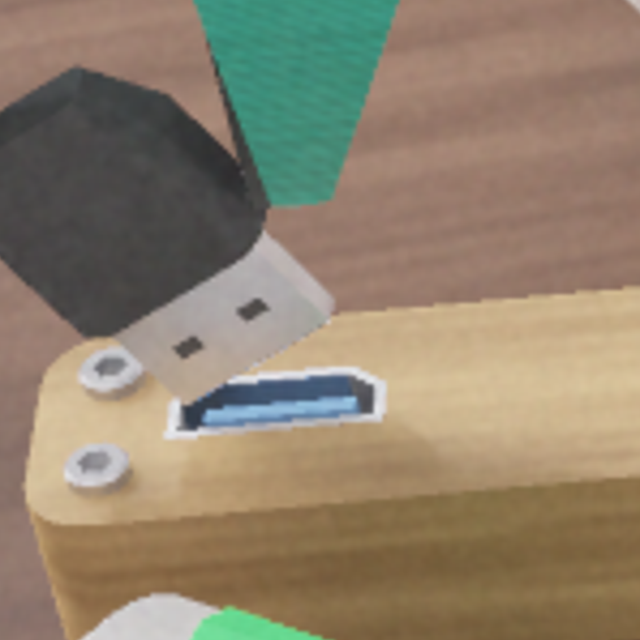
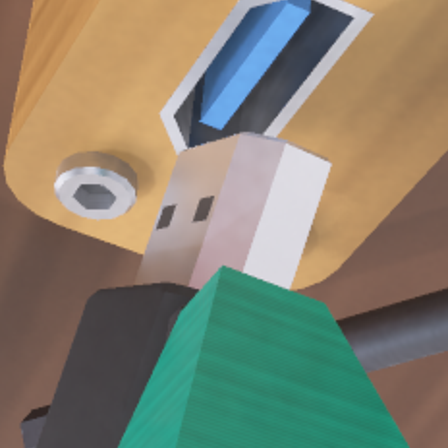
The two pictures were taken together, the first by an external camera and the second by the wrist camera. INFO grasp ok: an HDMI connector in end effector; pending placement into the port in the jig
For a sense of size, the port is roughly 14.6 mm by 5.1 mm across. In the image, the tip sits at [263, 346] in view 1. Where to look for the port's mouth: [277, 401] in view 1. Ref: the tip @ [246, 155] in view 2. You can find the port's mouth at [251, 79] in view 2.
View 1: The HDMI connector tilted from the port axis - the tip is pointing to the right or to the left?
Right

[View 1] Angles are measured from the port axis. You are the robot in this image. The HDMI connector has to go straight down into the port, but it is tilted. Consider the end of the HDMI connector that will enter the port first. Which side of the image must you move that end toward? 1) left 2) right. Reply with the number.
1

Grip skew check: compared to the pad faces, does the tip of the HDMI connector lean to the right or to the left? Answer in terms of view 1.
Right

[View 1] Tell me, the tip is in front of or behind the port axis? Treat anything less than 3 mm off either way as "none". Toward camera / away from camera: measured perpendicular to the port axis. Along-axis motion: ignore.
none

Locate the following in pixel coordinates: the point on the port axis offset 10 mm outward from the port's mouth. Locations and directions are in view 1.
[250, 299]

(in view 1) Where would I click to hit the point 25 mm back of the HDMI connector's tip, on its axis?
[31, 126]

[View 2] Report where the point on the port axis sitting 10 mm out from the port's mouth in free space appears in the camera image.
[238, 220]

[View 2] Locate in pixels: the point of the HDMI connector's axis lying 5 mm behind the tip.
[217, 241]

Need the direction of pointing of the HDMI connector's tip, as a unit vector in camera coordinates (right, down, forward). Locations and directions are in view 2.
[0.31, -0.94, 0.12]

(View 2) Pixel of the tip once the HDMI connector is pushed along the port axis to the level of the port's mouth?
[253, 80]

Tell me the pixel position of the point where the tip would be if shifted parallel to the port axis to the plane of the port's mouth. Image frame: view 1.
[277, 402]

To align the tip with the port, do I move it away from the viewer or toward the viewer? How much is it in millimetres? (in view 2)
0 mm
